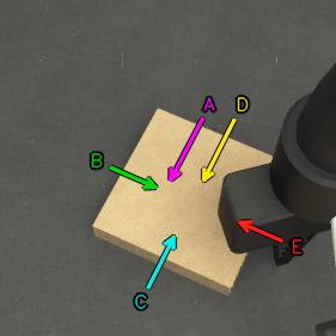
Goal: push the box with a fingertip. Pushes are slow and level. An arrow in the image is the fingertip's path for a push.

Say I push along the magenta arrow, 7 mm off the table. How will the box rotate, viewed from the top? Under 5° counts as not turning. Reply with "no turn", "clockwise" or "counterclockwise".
counterclockwise
